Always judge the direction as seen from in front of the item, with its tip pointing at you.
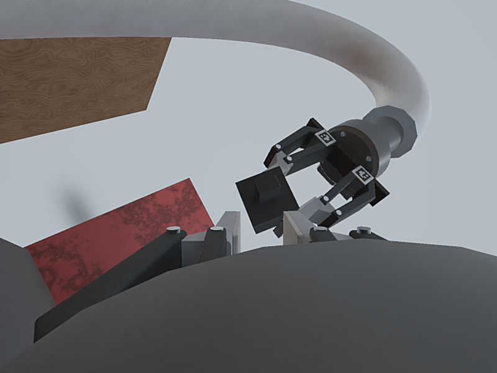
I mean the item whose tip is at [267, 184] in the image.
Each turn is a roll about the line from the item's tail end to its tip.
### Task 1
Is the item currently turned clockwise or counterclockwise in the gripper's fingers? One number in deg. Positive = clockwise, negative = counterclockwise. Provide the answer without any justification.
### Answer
16

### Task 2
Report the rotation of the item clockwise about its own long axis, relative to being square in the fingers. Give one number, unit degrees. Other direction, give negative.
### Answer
16
